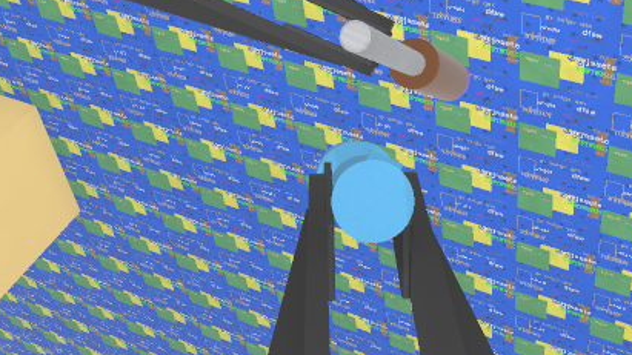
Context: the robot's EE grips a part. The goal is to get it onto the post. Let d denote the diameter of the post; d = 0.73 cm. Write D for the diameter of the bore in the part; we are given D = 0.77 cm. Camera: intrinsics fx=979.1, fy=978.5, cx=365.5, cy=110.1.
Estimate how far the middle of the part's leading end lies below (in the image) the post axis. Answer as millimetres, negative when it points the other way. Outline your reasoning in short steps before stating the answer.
Leading end at (352, 177), post at (354, 36)
Gap along the axis ≈ 2.4 mm
Pushed straight on, it lands at (355, 176)
Its miss has a component of 140.9 px toward the bottom of the picture
Scale that way ≈ 4.47 px/mm
Offset = 140.9 / 4.47 = 31.5 mm
=> +31.5

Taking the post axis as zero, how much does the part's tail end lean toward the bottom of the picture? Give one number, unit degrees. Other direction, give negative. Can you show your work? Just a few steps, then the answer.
Leading end at (352, 177)
50 mm back along its center line: (364, 190)
If it were straight, that would be at (281, 185)
The difference has a component of 5.3 px toward the bottom of the picture
At about 5.9 px/mm, that's 5.3 / 5.9 = 0.9 mm
Its tail end leans asin(0.9 / 50) = 1° that way, so its leading end points toward the top of the picture
=> +1

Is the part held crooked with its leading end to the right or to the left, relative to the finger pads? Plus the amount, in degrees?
0°

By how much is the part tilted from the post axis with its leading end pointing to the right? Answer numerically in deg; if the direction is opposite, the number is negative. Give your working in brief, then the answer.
Leading end at (352, 177)
50 mm back along its center line: (364, 190)
If it were straight, that would be at (281, 185)
The difference has a component of 79.7 px to the right
At about 5.67 px/mm, that's 79.7 / 5.67 = 14.1 mm
Its tail end leans asin(14.1 / 50) = 16° that way, so its leading end points to the left
=> -16

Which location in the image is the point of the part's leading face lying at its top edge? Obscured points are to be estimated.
(352, 140)

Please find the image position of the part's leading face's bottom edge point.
(352, 214)

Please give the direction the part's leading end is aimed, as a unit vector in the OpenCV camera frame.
[-0.05, 0.02, 1.00]

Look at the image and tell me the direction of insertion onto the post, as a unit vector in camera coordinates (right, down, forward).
[0.23, 0.04, 0.97]

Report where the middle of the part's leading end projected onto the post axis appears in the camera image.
(351, 34)

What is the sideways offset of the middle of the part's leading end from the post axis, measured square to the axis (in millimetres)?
31.5
